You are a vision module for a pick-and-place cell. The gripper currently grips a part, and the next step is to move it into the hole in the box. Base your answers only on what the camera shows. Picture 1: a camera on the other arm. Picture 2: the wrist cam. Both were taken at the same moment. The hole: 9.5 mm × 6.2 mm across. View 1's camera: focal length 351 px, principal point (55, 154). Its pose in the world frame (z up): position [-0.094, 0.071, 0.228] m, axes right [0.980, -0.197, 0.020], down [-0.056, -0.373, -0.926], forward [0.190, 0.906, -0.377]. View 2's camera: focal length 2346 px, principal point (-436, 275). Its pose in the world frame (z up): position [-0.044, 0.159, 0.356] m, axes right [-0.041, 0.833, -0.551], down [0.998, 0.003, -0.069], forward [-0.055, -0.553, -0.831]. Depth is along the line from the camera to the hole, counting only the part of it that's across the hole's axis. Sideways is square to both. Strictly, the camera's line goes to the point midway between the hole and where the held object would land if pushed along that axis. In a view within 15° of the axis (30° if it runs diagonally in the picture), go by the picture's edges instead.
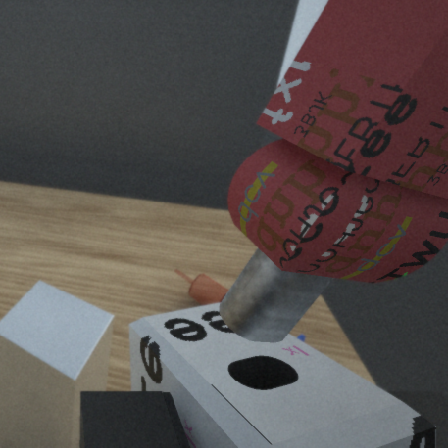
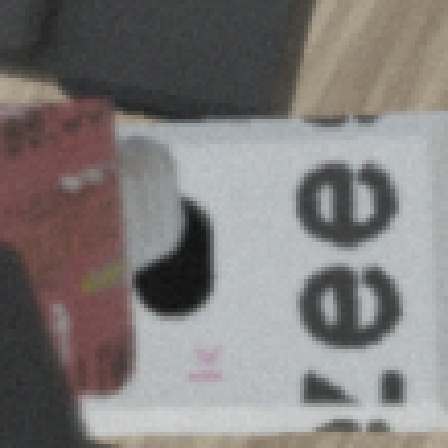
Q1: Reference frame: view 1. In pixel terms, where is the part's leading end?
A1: (249, 322)
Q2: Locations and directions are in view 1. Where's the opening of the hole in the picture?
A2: (262, 371)
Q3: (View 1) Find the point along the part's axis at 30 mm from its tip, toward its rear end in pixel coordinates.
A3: (405, 114)
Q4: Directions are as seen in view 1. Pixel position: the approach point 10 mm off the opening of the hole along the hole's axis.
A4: (261, 302)
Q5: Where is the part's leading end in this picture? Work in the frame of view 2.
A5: (143, 196)
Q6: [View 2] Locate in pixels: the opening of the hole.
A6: (172, 256)
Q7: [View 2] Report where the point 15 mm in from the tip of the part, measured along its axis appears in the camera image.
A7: (53, 239)
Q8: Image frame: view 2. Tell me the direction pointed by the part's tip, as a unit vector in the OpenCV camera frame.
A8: [0.60, -0.22, 0.77]
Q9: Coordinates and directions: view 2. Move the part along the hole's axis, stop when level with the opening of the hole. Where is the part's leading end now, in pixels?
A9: (144, 207)
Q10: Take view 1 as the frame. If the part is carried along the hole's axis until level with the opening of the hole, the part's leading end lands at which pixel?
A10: (250, 387)
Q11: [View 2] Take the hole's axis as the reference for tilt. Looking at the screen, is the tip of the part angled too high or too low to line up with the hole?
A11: Too high
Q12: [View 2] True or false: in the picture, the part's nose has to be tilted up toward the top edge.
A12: False
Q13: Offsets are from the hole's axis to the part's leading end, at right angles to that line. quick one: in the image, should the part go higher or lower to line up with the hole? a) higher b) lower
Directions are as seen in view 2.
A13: b
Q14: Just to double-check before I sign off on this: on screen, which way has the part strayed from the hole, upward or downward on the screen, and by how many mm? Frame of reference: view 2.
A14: Upward, 3.8 mm
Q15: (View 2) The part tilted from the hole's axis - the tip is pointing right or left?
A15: Right
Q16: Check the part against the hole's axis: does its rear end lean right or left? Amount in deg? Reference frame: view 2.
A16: Left, 23 degrees
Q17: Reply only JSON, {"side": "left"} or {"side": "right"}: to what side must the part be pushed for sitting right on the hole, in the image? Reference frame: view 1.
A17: {"side": "right"}
